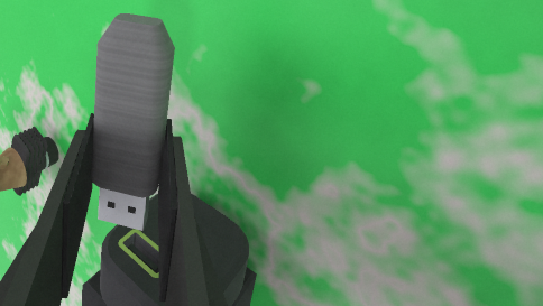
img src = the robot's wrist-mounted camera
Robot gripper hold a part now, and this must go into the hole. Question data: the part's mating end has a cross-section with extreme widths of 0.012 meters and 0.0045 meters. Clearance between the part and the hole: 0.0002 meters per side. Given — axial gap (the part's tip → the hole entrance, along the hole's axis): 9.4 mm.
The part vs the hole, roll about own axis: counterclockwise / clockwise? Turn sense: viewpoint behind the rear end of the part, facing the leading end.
Counterclockwise
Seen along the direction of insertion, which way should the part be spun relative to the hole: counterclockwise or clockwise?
It should be spun clockwise.
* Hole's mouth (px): (145, 252)
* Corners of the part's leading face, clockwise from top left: (104, 206), (147, 217), (143, 231), (97, 219)
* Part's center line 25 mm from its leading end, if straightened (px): (128, 135)
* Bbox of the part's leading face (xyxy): [97, 206, 147, 231]
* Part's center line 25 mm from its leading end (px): (129, 134)
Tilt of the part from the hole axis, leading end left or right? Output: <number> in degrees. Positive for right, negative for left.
-1
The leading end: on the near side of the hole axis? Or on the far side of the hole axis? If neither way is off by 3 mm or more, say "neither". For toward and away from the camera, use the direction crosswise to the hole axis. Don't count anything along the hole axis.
neither
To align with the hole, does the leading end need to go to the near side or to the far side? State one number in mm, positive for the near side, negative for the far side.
1.1
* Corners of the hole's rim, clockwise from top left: (122, 243), (135, 232), (169, 261), (156, 274)
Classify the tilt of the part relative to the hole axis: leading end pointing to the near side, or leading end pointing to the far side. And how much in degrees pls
Near side, 1°
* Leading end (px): (122, 218)
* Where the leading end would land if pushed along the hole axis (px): (121, 247)
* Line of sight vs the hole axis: 40°
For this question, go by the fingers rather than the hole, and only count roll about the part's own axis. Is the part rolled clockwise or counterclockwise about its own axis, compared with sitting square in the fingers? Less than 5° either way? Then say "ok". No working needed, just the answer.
Clockwise
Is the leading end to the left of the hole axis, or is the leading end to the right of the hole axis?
Left
